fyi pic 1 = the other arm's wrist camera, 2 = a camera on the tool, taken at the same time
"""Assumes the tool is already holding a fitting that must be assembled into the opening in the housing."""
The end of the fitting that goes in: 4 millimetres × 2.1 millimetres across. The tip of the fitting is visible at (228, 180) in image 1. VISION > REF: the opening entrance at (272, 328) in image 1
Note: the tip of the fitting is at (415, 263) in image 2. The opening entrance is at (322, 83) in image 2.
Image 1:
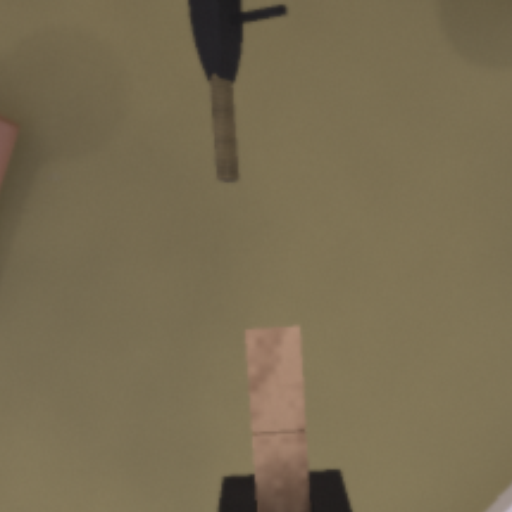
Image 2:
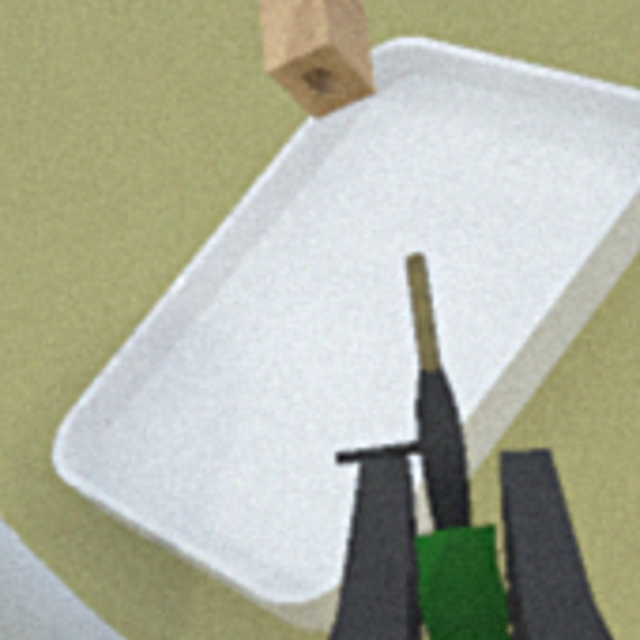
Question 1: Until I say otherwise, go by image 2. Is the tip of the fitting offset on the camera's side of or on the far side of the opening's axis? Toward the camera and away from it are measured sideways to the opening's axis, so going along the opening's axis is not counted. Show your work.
Image 2: tip at (415, 263), opening at (322, 83)
Image 1: tip at (228, 180), opening at (272, 328)
Let g be the gap along the axis, d the offset away from image 2's camera, and s the offset to the right in image 2
s ≈ 6.6 mm
In image 2 it looks 17.1 mm out along the axis: 0.77 g + 0.63 d - 0.02 s = 17.1
In image 1 it looks 19.6 mm out along the axis: 1.0 g - 0.01 d - 0.01 s = 19.6
Solving: g = 19.7 mm, d = 3.3 mm
Answer: far side

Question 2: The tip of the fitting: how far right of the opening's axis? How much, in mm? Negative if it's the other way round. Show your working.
Tip at (415, 263), opening at (322, 83)
Gap along the axis ≈ 19.7 mm
Pushed straight in, it lands at (391, 95)
Its miss has a component of 67.1 px right
Scale that way ≈ 10.2 px/mm
Offset = 67.1 / 10.2 = 6.6 mm
Answer: 6.6
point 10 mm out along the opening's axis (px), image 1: (267, 249)
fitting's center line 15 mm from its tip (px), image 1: (219, 59)
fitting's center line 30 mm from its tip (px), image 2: (456, 551)
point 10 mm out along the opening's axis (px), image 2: (332, 168)
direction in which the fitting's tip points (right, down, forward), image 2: [-0.14, -0.92, 0.37]
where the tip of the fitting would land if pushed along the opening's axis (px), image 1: (238, 330)
